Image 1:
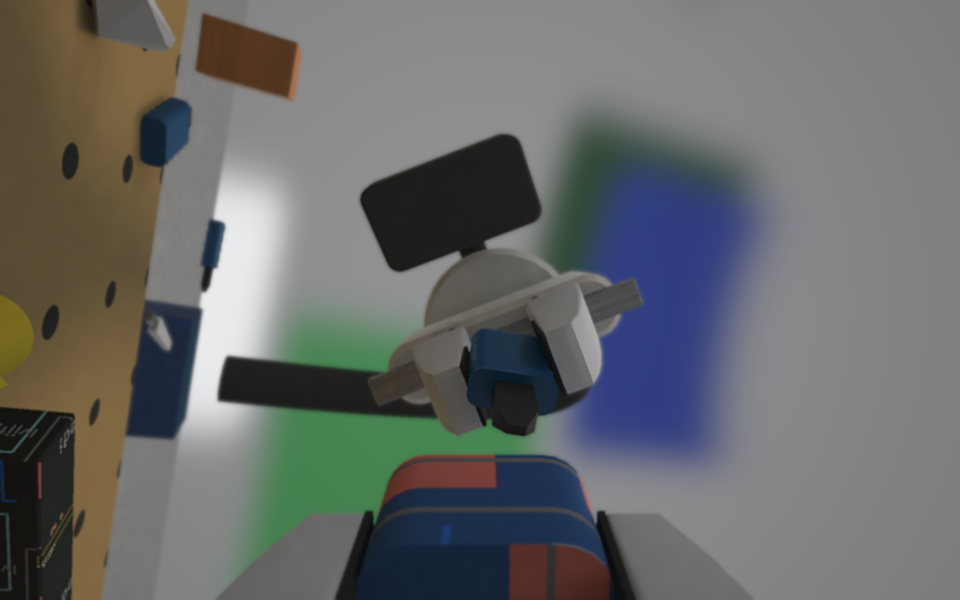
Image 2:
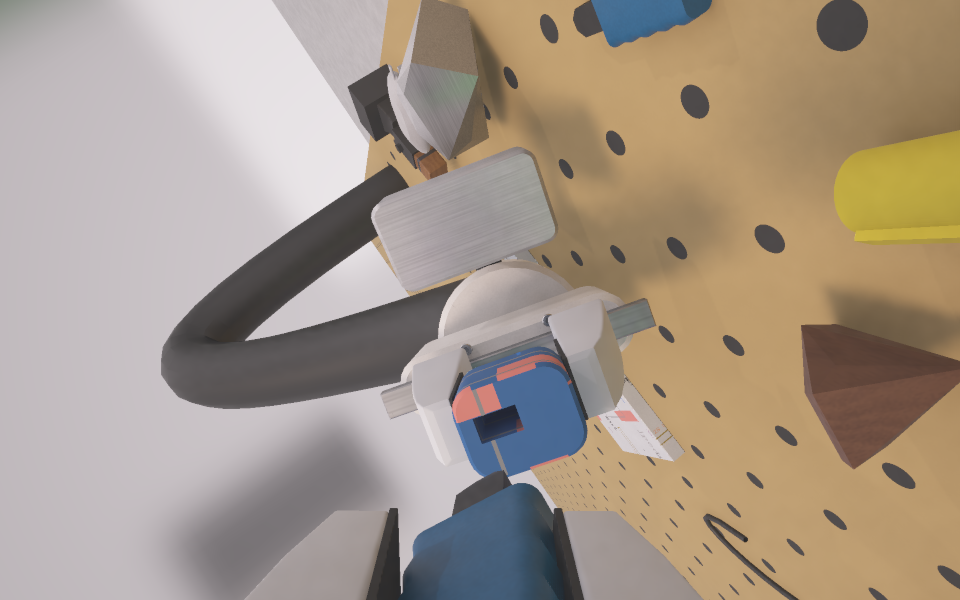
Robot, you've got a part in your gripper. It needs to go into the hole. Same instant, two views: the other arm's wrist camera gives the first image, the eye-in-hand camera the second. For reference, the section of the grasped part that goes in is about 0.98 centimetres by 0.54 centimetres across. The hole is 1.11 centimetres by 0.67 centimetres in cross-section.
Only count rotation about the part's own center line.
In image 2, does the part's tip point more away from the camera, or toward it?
Away
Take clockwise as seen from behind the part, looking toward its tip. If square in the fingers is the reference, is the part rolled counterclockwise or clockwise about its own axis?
Counterclockwise
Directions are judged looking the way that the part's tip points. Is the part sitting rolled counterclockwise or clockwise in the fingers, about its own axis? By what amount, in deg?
30° counterclockwise
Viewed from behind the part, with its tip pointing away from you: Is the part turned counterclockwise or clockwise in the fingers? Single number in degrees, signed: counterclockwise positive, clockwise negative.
30
